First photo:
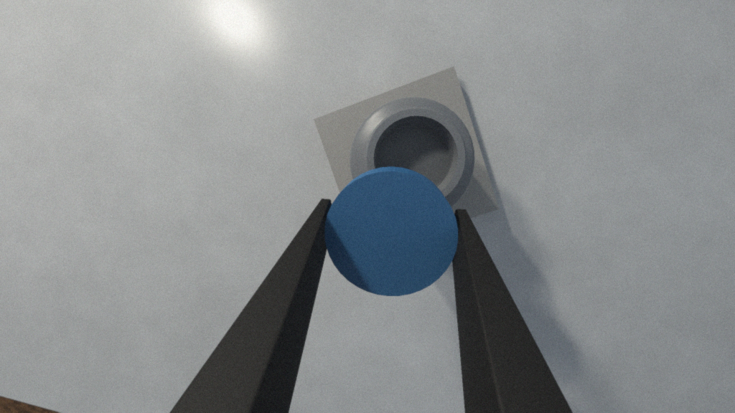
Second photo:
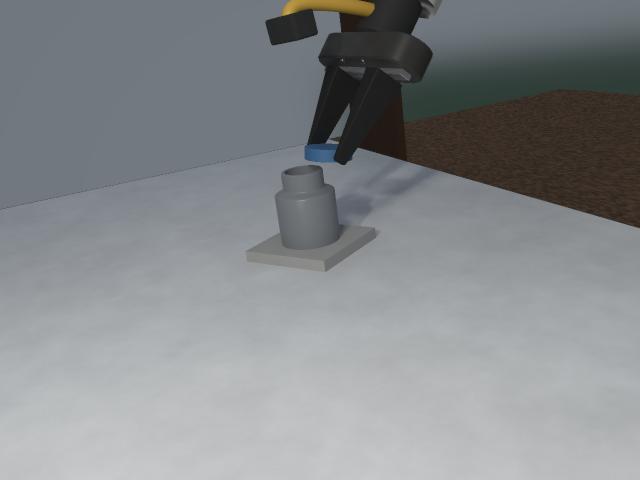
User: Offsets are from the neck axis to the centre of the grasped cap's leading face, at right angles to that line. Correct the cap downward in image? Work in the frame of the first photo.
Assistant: No

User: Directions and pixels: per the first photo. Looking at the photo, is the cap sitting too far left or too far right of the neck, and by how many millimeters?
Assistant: Too far left, 10 mm

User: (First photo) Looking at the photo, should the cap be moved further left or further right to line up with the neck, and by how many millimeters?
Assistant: Further right, 10 mm

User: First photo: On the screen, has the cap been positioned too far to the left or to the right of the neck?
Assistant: It has been positioned too far to the left.

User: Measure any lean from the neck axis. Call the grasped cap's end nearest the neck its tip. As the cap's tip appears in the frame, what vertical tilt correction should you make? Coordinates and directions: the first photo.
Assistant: Tip tilted down
